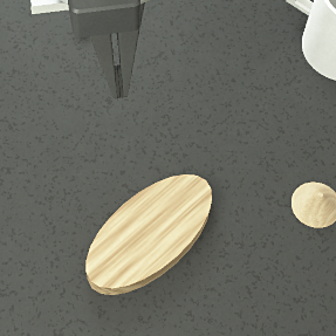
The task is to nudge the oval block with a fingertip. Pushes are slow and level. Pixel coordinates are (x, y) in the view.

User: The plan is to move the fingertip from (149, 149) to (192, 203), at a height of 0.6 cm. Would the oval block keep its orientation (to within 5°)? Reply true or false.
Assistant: false

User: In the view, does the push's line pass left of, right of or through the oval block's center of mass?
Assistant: Right of it
